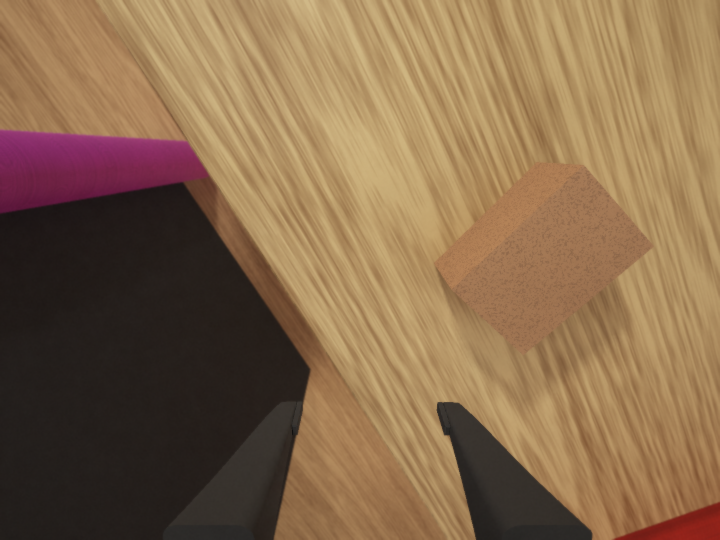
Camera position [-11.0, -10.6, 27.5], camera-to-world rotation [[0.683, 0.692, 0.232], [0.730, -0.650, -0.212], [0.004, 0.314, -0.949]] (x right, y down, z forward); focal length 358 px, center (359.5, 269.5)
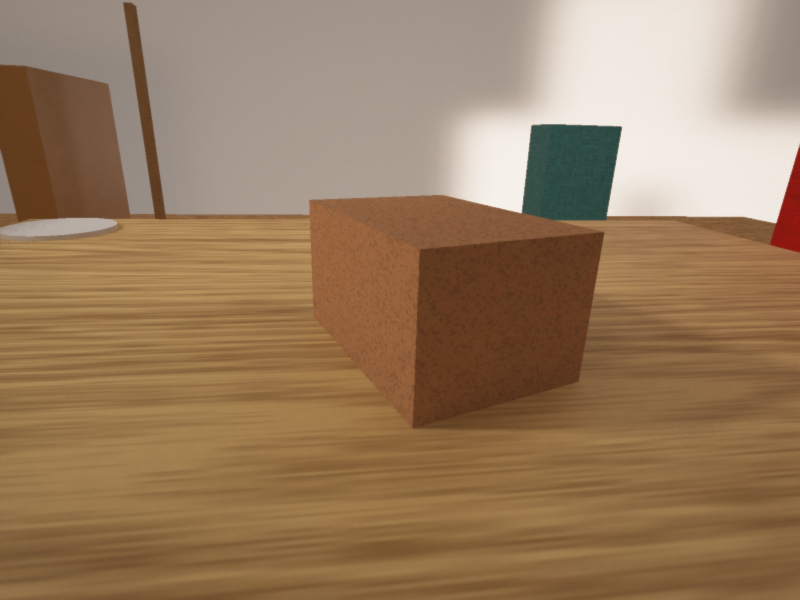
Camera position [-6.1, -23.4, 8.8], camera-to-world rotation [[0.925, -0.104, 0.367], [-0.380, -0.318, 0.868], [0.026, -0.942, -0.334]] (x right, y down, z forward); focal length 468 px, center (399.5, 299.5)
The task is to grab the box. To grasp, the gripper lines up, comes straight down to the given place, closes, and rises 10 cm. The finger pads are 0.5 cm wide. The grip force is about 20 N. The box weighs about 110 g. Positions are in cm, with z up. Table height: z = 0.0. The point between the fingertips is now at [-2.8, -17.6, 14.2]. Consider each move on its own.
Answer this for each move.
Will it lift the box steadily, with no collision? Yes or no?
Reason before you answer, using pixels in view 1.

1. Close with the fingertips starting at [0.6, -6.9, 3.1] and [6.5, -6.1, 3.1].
Open fingertips: [510, 240] and [566, 291]
Their height above the table: 3.1 cm
Way in: a finger hits the box at [525, 252].
Answer: No

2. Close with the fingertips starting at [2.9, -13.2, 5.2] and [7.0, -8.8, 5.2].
Open fingertips: [468, 332] and [554, 332]
Their height above the table: 5.2 cm
Way in: clear.
The fingers overlap it by 0.6 cm from their tips.
They meet a corner or a slope.
That's too steep for friction to hold.
Answer: No
